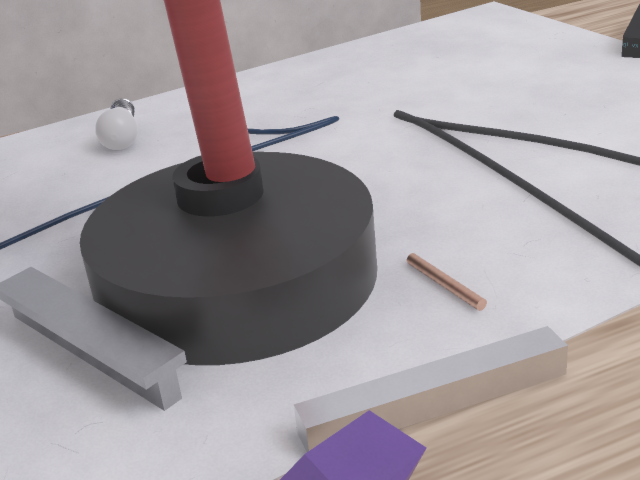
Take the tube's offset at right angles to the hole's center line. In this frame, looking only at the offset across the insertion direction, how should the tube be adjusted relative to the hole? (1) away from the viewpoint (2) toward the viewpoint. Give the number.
1

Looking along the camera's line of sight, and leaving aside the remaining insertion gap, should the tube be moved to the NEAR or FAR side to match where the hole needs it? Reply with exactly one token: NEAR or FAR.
FAR

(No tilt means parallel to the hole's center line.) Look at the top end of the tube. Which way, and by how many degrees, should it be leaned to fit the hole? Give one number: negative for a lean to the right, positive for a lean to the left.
-3°

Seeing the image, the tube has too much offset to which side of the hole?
The right

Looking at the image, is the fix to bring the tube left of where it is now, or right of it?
The fix is to bring it left.

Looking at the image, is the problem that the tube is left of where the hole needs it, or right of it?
It's right of it.
